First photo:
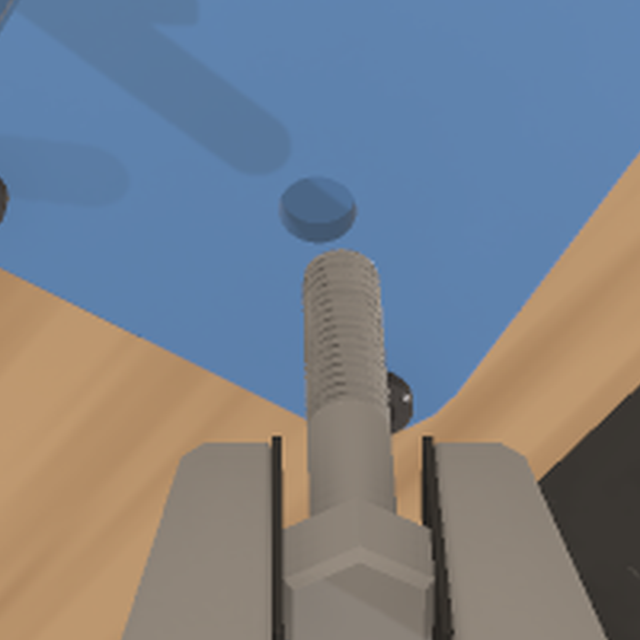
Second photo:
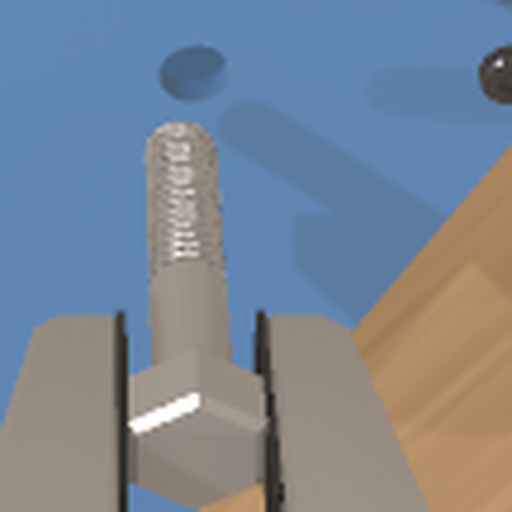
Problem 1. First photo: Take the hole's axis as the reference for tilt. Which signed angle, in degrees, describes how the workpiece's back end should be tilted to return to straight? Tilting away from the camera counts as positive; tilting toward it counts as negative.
-3°
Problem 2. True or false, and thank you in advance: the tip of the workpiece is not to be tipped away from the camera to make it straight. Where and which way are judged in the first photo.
False
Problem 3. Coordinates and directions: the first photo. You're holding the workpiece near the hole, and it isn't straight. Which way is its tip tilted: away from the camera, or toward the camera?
toward
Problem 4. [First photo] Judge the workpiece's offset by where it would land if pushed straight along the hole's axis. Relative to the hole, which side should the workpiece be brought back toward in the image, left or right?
Left
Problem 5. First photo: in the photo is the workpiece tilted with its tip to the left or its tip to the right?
left
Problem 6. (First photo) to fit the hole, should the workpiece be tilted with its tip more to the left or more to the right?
right
